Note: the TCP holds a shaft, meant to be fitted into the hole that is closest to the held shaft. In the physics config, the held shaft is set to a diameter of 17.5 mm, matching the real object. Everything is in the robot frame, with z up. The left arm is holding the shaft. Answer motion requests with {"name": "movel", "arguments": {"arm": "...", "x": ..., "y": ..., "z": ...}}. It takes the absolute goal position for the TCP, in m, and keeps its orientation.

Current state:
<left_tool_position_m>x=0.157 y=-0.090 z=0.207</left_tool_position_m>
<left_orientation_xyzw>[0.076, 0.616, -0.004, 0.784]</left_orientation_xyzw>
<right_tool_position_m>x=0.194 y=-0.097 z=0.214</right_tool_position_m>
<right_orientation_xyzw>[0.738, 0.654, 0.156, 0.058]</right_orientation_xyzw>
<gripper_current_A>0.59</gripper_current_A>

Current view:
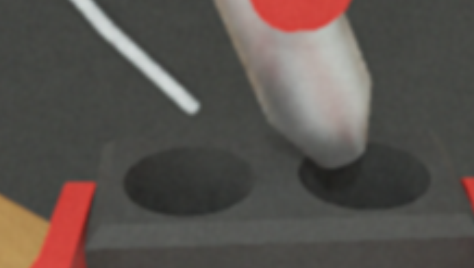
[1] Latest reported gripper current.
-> 0.59 A

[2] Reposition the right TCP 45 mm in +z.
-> {"name": "movel", "arguments": {"arm": "right", "x": 0.194, "y": -0.097, "z": 0.259}}
